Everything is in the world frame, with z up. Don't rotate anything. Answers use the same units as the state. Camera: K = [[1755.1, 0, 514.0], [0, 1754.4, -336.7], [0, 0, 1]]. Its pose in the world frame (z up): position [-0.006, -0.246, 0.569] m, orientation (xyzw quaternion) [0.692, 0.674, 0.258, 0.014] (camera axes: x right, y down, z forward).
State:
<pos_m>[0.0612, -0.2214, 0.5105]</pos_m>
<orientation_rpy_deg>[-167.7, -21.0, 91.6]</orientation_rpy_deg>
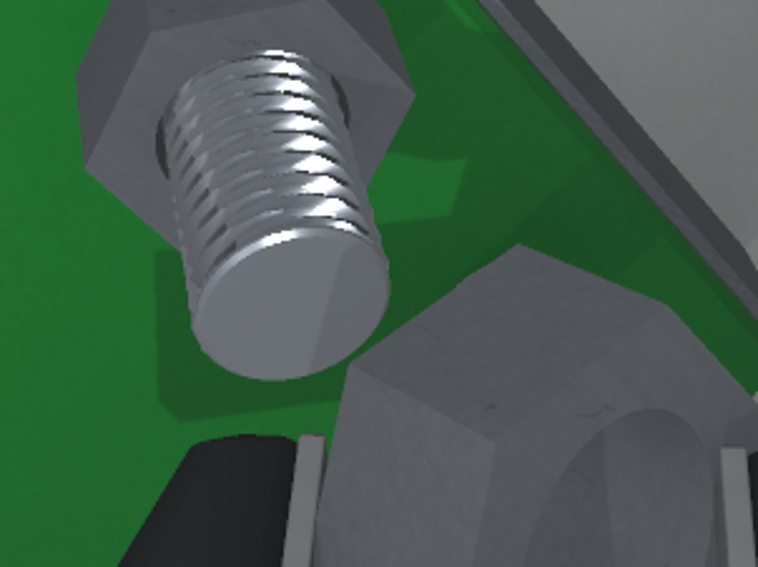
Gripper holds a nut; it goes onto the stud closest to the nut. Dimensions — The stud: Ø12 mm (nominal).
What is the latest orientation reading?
[-167.7, -21.0, 91.6]
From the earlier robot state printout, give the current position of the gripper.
[0.0612, -0.2214, 0.5105]
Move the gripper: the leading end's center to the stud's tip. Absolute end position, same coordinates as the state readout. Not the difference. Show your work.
Now at [0.0612, -0.2214, 0.5105]
Move by [0.0048, -0.0044, -0.0184]
x: 0.0612 + 0.0048 = 0.0660
y: -0.2214 - 0.0044 = -0.2258
z: 0.5105 - 0.0184 = 0.4921
Final answer: [0.0660, -0.2258, 0.4921]
